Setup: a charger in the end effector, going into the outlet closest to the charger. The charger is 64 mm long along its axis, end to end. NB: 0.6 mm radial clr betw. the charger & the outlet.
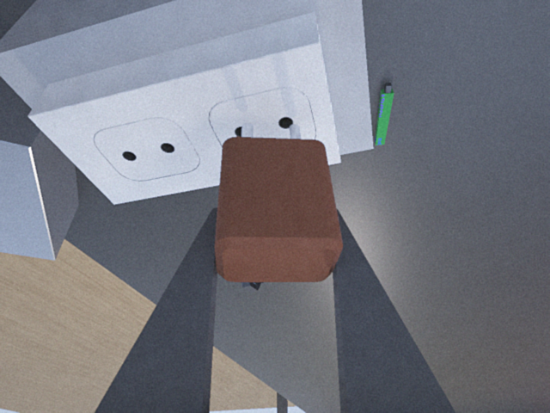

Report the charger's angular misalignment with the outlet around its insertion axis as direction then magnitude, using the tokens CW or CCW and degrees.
CW 19
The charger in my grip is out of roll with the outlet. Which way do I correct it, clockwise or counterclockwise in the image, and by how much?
Counterclockwise, by 19°.
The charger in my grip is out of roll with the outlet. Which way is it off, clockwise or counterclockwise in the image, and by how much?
Clockwise, by 19°.
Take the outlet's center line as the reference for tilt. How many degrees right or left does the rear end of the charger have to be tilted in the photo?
2° left.
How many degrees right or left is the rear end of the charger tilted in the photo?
2° right.
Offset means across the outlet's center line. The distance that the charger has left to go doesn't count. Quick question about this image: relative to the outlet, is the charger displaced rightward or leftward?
It's displaced rightward.
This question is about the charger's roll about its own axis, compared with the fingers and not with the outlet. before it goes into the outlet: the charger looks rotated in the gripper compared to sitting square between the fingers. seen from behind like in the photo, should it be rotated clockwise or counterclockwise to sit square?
counterclockwise
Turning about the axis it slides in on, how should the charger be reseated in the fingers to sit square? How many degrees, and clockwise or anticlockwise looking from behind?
4 degrees anticlockwise
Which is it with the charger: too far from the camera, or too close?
Too close to the camera, 2.8 mm.
